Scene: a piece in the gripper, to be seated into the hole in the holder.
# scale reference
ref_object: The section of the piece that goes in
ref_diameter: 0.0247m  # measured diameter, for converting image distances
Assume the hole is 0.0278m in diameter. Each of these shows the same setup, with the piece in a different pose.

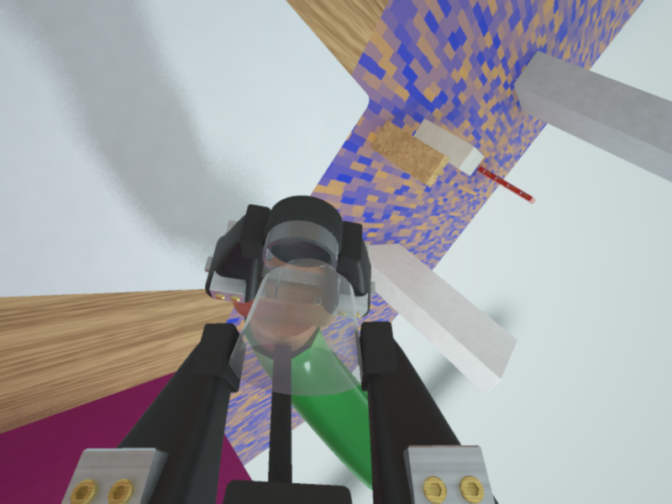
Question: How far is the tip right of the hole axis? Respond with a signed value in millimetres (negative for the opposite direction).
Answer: 5

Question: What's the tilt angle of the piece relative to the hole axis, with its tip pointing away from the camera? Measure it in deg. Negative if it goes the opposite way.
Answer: 2.1
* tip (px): [309, 276]
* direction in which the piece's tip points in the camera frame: [0.05, -0.75, 0.66]
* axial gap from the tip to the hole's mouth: 7 mm

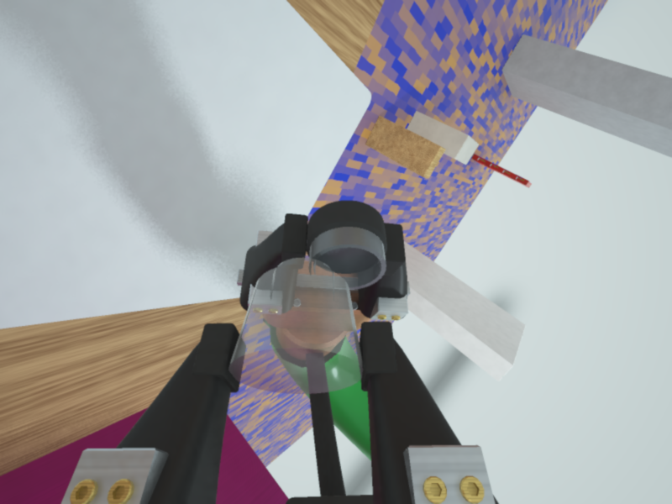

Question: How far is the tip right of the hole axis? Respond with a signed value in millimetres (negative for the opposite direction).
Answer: -18

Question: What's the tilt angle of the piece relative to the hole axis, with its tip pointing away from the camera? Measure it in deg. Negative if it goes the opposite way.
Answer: 0.0

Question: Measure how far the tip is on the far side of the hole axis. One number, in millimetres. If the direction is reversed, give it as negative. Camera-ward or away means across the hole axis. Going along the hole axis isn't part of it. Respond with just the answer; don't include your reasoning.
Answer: 2
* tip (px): [304, 275]
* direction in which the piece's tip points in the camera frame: [-0.01, -0.78, 0.63]
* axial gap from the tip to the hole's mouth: 2 mm

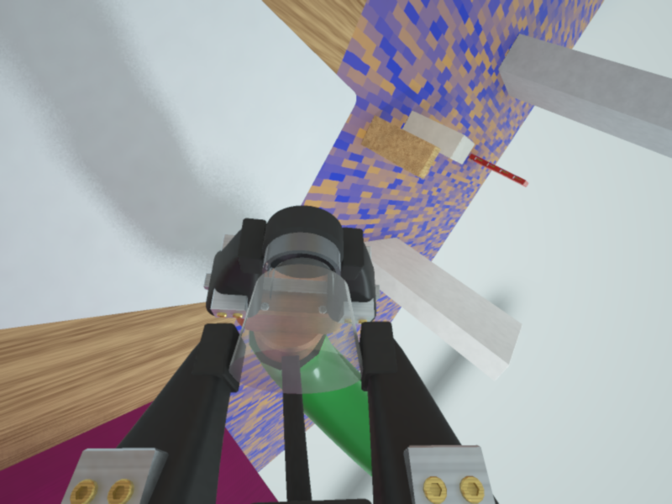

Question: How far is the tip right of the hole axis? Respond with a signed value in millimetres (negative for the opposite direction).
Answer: 1

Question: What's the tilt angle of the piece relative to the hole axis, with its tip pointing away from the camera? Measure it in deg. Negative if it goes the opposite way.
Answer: -0.1
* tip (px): [303, 275]
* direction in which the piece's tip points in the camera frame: [-0.02, -0.78, 0.63]
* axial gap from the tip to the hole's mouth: 0 mm

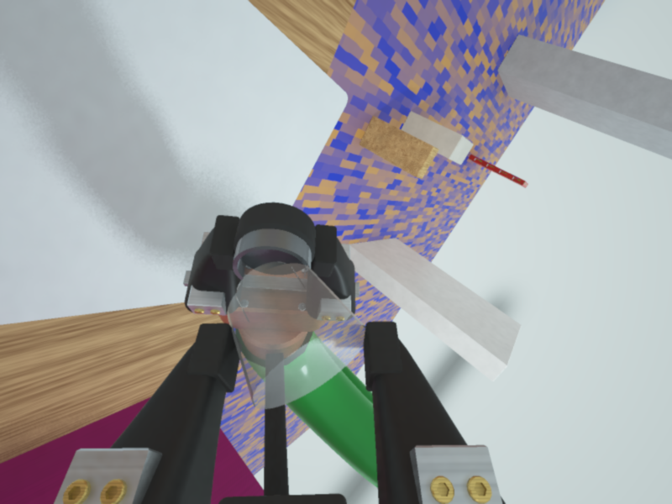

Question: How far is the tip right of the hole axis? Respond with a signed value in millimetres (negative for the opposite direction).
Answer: -2
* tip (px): [265, 283]
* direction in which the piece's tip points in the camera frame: [-0.53, -0.66, 0.53]
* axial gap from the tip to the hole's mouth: 6 mm

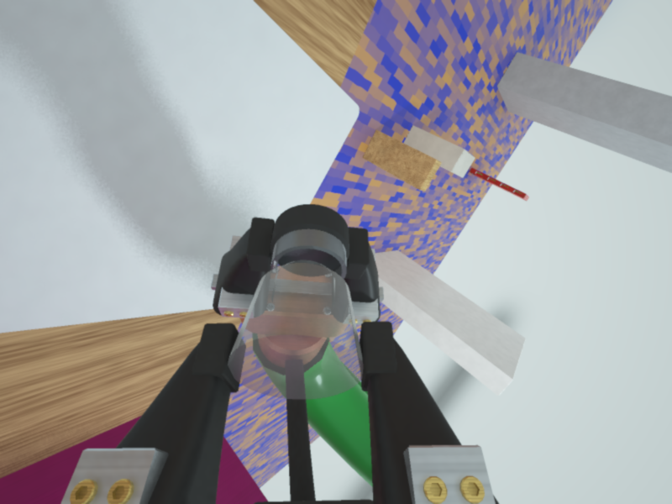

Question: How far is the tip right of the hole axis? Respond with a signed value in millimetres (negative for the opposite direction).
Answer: -1

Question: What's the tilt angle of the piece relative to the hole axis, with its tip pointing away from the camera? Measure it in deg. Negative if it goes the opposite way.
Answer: 5.2

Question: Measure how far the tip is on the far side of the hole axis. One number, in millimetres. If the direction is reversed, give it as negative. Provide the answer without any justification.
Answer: 2
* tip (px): [305, 280]
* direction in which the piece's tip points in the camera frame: [0.00, -0.69, 0.73]
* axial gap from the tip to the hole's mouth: 4 mm

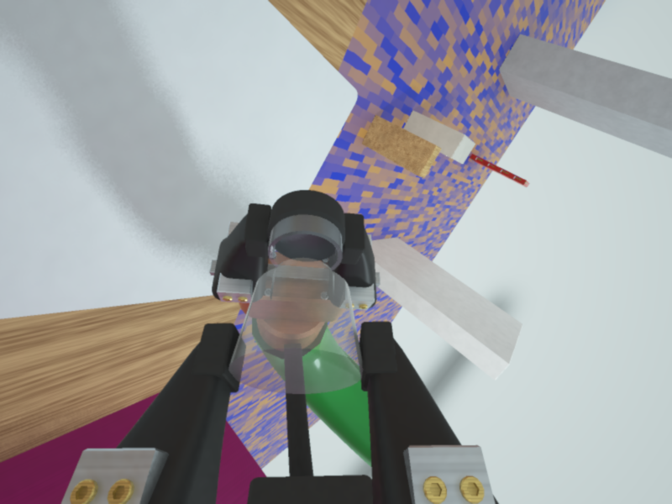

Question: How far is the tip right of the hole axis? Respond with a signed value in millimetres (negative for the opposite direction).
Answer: 0

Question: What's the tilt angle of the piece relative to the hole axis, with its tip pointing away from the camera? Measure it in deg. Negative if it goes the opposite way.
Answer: 0.0

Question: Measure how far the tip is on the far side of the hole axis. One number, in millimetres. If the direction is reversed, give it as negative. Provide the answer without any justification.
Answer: 0
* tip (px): [304, 275]
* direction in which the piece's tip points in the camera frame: [-0.01, -0.78, 0.63]
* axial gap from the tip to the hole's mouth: 10 mm

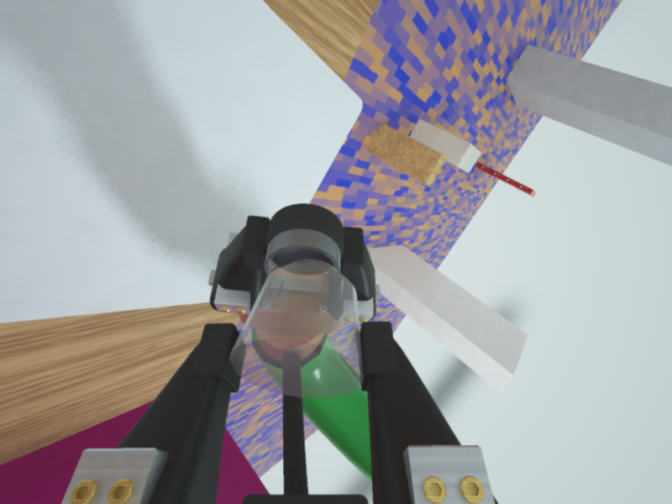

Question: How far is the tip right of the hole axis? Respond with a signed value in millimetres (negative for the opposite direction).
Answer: 5

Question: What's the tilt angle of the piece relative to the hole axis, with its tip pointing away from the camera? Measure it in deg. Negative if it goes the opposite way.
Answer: 3.1

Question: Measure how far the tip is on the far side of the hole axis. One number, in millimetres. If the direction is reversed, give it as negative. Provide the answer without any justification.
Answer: -1
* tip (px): [313, 278]
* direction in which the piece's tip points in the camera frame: [0.09, -0.72, 0.69]
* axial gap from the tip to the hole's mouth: 4 mm

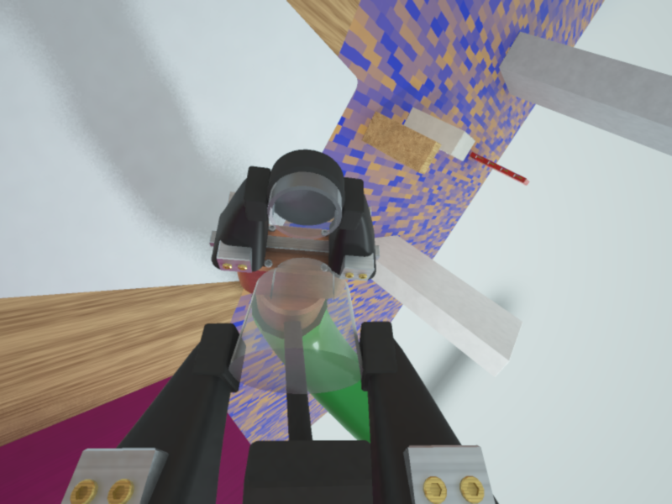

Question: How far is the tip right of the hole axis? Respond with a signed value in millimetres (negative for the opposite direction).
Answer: 1

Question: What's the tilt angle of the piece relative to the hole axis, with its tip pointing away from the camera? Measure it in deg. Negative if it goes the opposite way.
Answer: 0.0

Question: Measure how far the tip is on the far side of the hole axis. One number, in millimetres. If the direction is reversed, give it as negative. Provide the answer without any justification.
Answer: 11
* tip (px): [304, 275]
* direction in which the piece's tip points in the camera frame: [-0.01, -0.78, 0.63]
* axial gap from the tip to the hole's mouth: 24 mm
